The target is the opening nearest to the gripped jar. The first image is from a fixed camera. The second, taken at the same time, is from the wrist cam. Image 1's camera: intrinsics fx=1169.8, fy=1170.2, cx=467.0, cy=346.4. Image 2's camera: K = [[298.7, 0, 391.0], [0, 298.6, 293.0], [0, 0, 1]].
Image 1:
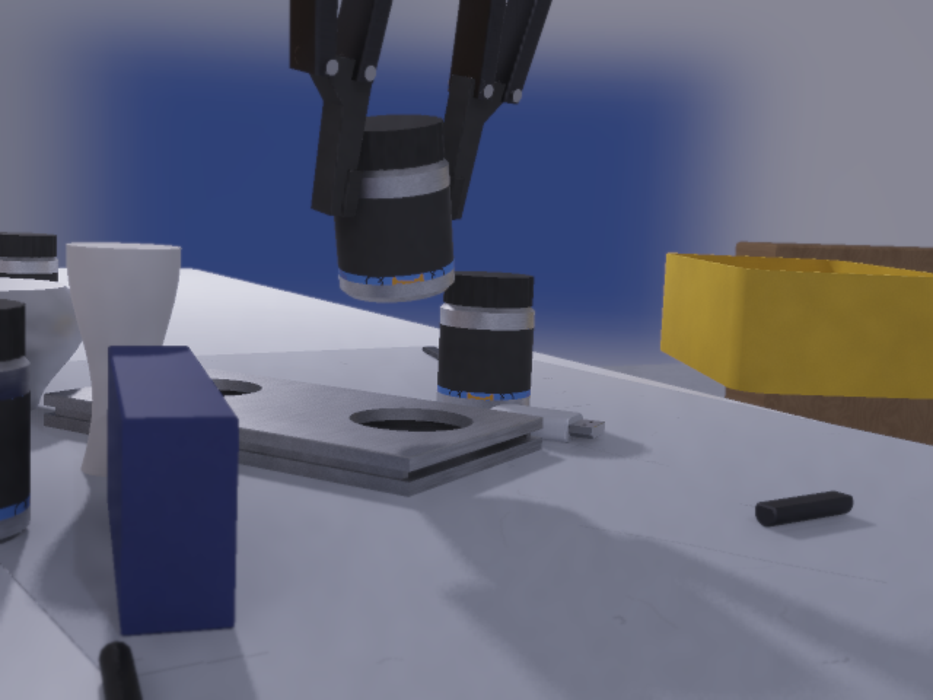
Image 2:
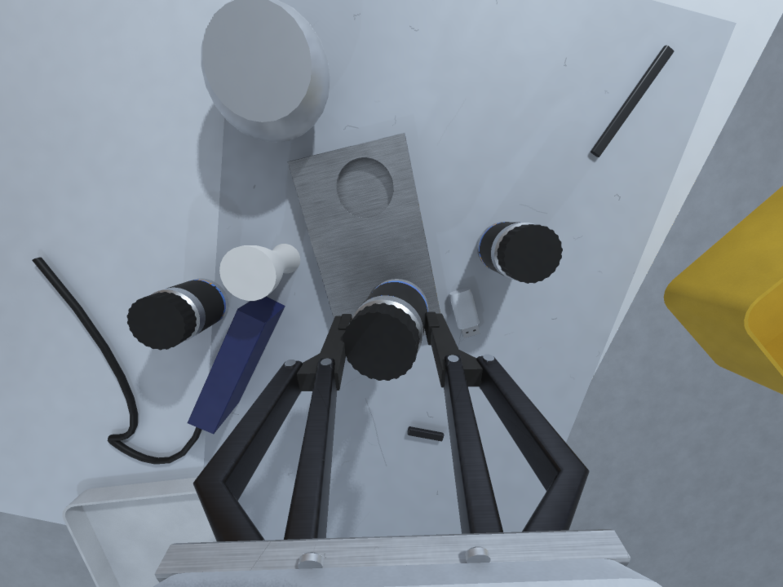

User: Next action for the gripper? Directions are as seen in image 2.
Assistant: Swing the gripped jar's rear end 12.7° to the right and 3.1° toward the viewer, pivoting on its leading end. Move the gripped jar 4.1 mm to the left and 11.5 mm away from the viewer. Then push it straight in.
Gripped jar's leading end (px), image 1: [397, 287]
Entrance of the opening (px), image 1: [411, 419]
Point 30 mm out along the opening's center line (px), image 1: [415, 328]
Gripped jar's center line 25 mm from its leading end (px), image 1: [392, 214]
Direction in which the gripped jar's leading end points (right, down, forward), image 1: [0.05, 0.94, 0.33]
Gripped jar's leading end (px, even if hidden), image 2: [398, 306]
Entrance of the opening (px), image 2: [392, 305]
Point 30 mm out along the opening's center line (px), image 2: [393, 317]
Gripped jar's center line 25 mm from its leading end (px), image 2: [391, 322]
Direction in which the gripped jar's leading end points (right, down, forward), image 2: [0.20, -0.31, 0.93]
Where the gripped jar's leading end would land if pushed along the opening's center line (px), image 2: [396, 291]
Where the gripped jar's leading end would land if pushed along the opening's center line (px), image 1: [393, 412]
